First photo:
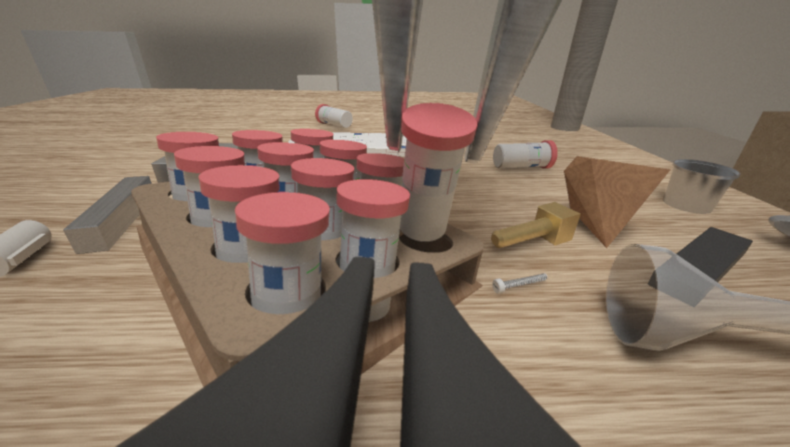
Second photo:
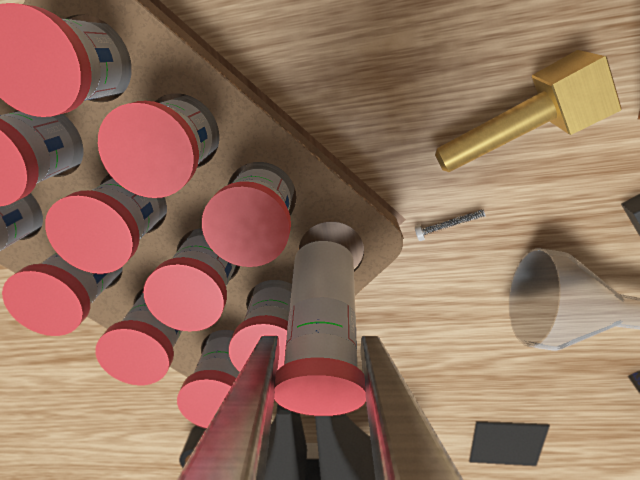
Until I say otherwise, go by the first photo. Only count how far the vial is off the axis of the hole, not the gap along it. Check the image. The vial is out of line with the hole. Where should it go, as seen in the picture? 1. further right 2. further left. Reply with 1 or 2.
1

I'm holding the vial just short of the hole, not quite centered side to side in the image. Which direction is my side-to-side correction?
Rightward.

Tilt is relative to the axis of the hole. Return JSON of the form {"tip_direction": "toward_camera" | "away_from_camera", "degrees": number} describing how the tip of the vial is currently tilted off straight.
{"tip_direction": "away_from_camera", "degrees": 19.1}
